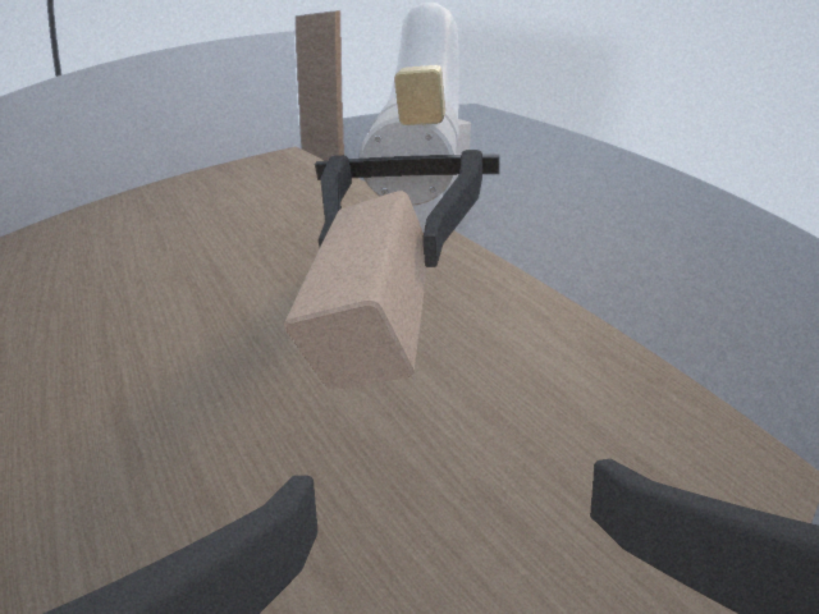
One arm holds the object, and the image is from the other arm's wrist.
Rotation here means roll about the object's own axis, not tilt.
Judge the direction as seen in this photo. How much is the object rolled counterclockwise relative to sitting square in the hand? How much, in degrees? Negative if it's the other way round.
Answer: +16
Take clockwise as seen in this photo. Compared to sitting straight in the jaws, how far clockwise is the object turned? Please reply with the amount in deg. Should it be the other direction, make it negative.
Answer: -16
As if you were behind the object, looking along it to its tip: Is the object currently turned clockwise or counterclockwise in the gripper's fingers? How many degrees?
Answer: 16° clockwise
